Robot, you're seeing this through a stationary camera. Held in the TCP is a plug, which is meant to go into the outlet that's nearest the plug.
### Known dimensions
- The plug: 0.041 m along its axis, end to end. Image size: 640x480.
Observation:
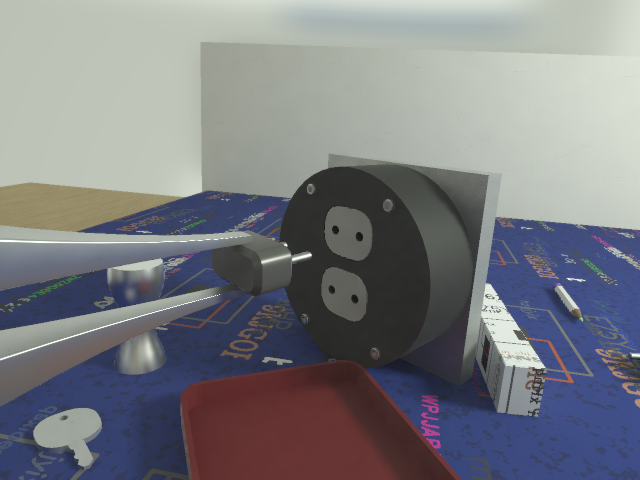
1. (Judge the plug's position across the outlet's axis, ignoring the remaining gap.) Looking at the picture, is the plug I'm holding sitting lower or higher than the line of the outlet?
lower
